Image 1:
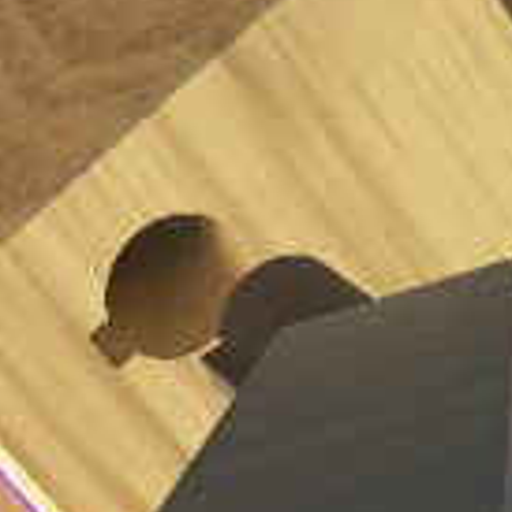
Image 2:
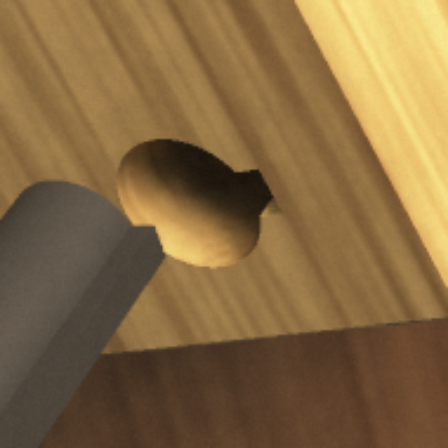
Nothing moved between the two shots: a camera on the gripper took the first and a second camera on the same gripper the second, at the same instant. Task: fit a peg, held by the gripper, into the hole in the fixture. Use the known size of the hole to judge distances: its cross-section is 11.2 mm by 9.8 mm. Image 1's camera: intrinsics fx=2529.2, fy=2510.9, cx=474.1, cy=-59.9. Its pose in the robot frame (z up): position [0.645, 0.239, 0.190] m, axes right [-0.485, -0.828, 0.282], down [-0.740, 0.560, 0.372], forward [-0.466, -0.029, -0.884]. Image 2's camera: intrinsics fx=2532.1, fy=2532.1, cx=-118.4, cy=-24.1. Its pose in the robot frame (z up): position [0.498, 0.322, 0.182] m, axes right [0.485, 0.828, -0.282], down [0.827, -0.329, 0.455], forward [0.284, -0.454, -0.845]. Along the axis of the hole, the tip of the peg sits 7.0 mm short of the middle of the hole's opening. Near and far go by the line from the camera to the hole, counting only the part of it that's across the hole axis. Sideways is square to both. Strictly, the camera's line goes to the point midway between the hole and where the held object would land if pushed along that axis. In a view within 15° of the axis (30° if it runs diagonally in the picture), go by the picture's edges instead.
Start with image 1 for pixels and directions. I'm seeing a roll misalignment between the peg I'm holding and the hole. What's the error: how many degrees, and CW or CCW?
11° CW
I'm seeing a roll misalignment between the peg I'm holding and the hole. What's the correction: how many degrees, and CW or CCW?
11° CCW
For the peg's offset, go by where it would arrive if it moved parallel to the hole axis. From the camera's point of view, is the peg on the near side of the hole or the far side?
The far side.
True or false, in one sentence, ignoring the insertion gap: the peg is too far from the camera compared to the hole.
True, it is too far from the camera.
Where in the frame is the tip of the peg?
x=284, y=321
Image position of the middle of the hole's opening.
x=176, y=286
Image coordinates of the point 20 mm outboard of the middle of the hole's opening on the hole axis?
x=321, y=394
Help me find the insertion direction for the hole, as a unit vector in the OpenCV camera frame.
[-0.51, -0.19, 0.84]
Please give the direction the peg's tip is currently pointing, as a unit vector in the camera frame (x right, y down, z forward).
[-0.49, -0.21, 0.85]
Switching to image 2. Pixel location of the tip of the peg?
x=77, y=239
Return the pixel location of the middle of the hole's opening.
x=187, y=203
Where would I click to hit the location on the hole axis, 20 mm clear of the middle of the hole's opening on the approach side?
x=36, y=413
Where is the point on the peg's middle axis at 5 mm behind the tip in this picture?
x=40, y=290
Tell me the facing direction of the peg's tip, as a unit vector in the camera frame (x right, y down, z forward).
[0.49, -0.53, 0.69]
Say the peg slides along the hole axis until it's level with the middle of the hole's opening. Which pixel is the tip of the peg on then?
x=128, y=171
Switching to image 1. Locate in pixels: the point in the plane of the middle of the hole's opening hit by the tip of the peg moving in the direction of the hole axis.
x=235, y=286
